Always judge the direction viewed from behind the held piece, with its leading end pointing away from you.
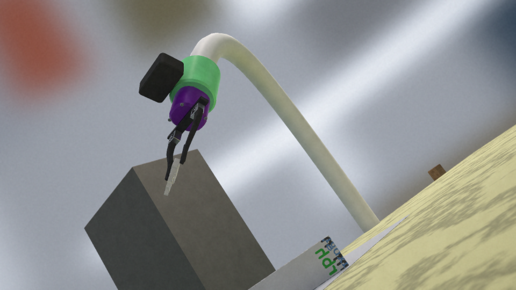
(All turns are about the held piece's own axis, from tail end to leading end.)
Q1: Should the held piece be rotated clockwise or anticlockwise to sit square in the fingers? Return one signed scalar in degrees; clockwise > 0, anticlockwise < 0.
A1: -19

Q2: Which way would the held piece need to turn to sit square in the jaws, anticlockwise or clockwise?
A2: anticlockwise
